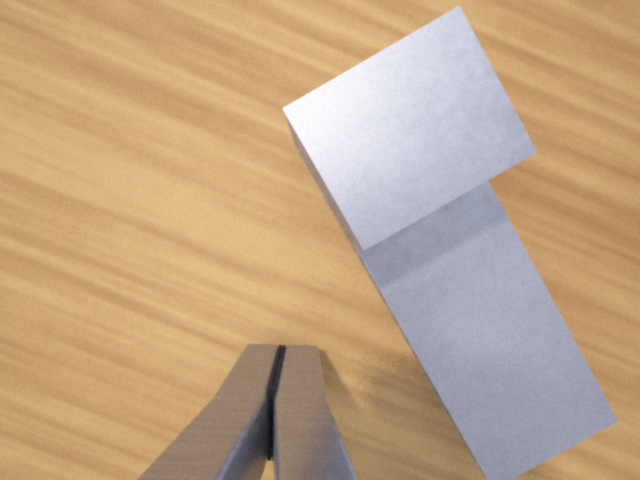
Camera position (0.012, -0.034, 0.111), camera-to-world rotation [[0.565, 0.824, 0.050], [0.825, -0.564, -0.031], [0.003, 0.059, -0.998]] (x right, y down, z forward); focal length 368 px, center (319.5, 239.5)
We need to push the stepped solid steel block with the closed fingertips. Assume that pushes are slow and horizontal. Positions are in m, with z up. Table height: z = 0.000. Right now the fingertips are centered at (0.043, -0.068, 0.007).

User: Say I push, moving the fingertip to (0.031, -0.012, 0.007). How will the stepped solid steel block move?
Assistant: It slides along with almost no turn.
